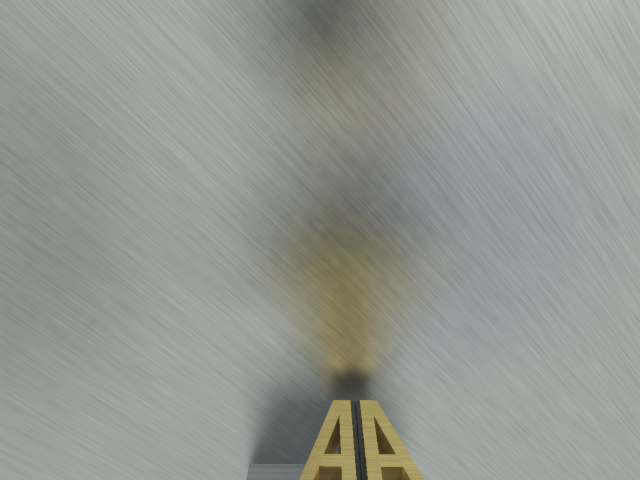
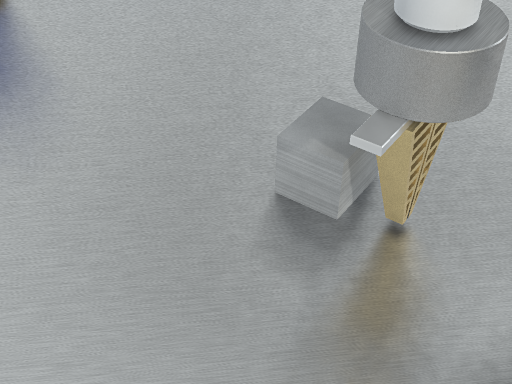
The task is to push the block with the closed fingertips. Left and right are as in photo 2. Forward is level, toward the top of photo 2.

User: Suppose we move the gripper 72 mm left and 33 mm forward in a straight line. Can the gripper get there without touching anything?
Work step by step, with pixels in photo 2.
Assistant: Path of the gripper's tip: (398, 215) to (281, 180)
Height above the table: 6 mm to 6 mm
After 24 mm, a finger hits the block at (344, 162).
Answer: No
